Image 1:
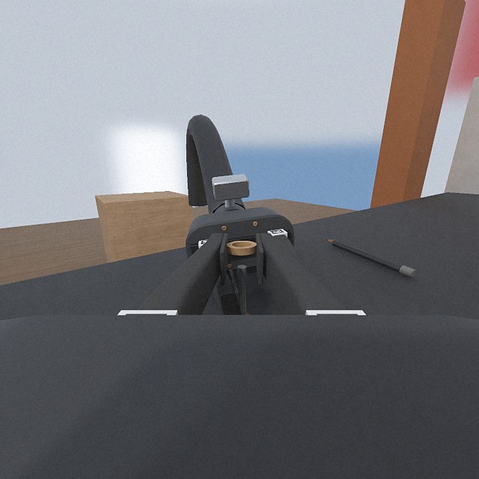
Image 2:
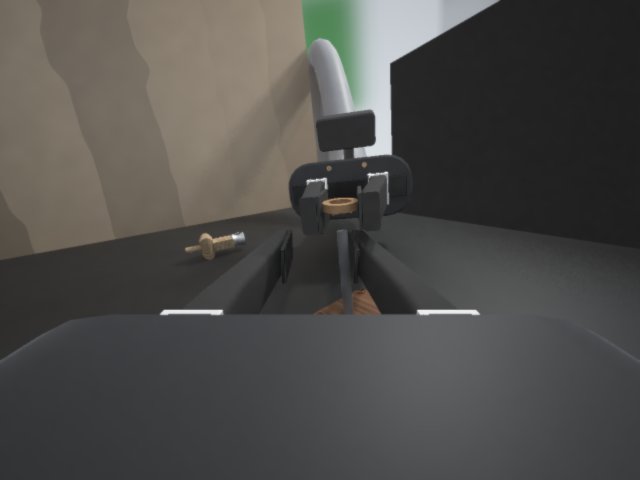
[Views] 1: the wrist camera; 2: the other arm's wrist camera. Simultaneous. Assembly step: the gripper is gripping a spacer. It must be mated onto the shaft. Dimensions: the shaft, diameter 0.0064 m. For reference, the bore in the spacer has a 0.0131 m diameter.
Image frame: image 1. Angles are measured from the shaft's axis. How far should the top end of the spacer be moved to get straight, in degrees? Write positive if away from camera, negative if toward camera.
-3°
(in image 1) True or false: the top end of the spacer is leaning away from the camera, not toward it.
True
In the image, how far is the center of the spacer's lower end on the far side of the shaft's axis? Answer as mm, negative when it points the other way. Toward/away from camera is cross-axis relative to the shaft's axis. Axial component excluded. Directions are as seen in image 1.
-1.9
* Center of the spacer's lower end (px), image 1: [241, 251]
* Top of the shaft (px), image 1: [241, 266]
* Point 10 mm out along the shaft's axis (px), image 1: [241, 253]
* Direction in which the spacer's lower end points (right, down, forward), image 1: [0.02, 0.97, 0.25]
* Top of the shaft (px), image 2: [341, 231]
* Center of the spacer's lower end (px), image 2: [340, 209]
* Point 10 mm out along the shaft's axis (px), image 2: [340, 214]
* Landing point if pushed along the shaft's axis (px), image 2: [342, 230]
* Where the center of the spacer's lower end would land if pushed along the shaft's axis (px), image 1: [241, 267]
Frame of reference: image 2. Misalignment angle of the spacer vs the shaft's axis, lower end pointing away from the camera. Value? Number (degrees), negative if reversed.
3
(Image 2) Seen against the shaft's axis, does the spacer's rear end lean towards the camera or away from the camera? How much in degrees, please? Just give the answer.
Towards, 3°
